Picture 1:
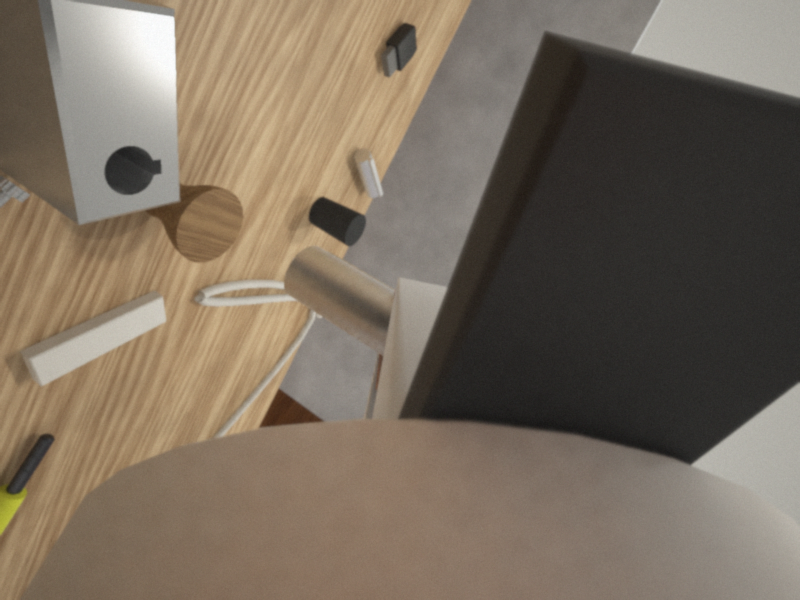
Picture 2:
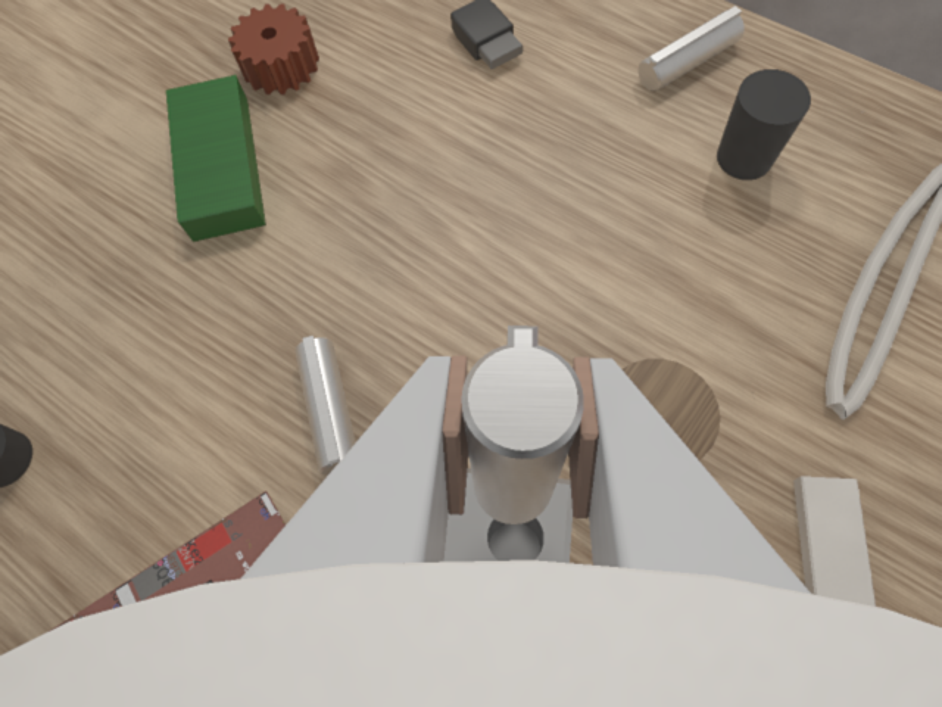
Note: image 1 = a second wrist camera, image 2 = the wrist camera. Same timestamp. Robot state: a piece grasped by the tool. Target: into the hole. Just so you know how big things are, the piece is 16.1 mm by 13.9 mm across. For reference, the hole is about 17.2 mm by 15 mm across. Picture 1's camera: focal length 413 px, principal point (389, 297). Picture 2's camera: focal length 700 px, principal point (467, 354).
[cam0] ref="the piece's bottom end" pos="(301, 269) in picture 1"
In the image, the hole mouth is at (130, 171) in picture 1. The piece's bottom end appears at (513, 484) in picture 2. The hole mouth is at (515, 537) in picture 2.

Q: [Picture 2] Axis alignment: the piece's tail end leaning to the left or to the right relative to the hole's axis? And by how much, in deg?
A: 1° right
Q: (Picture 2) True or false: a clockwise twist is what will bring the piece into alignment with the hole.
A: True
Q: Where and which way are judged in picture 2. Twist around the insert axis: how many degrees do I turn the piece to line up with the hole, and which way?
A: 5°, clockwise
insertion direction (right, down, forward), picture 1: [-0.83, -0.48, 0.30]
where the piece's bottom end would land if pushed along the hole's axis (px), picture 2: (510, 537)
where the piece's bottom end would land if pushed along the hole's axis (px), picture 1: (130, 166)
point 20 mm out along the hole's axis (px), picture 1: (176, 198)
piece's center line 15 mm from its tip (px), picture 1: (350, 299)
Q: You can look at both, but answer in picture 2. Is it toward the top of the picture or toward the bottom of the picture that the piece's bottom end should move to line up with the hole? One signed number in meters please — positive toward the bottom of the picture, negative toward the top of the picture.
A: 0.0001
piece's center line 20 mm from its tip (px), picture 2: (516, 456)
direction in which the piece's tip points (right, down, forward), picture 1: [-0.82, -0.49, 0.29]
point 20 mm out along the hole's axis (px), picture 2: (516, 525)
